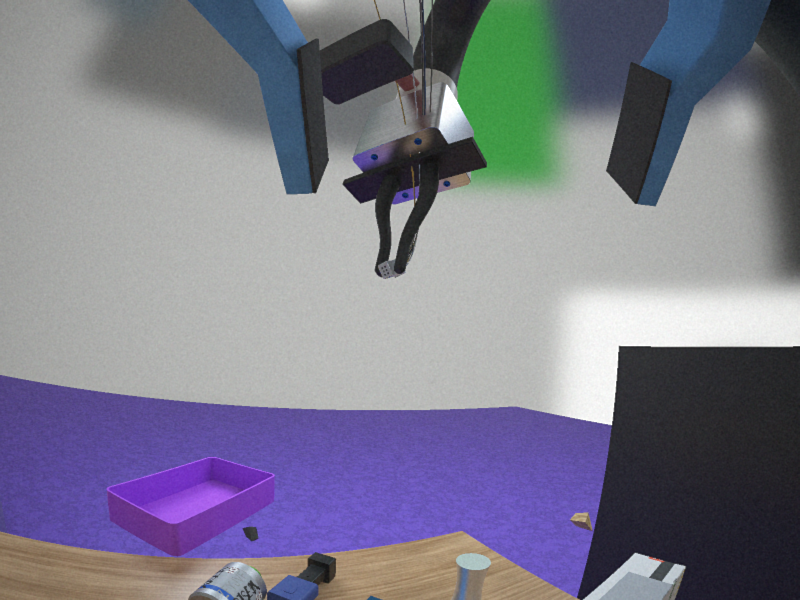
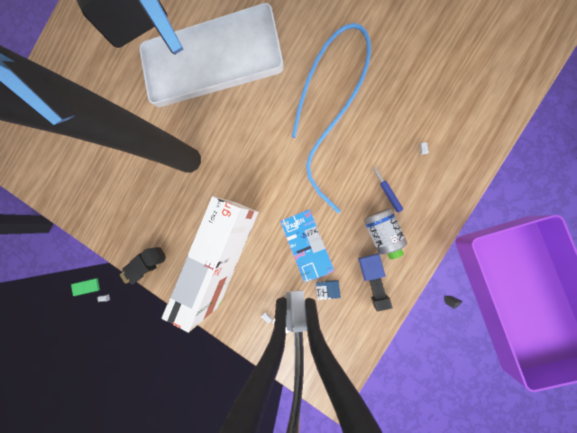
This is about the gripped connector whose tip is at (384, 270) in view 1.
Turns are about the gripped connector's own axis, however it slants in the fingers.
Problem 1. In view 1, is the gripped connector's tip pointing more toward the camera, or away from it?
Toward
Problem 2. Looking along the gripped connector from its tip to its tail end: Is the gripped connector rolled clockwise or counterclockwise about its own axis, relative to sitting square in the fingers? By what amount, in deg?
15° counterclockwise
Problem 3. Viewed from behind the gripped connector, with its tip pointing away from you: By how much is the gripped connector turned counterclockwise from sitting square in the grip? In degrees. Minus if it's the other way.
-15
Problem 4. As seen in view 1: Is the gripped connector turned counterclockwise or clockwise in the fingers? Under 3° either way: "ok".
Counterclockwise
